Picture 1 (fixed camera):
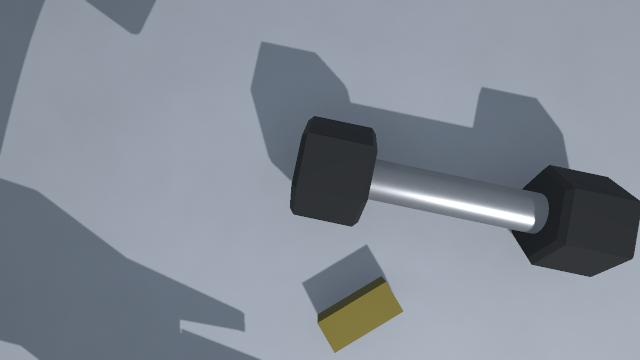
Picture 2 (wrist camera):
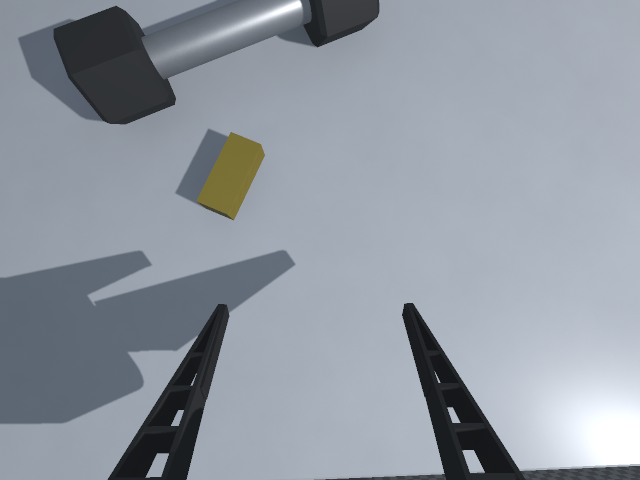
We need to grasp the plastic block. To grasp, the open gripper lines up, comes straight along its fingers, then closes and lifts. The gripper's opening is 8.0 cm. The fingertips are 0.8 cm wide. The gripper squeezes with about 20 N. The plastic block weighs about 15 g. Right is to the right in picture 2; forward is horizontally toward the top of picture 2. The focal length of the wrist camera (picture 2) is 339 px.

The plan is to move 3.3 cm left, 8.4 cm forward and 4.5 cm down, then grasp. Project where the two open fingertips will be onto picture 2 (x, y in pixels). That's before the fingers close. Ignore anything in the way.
(200, 170) and (328, 170)

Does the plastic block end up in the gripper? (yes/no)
yes
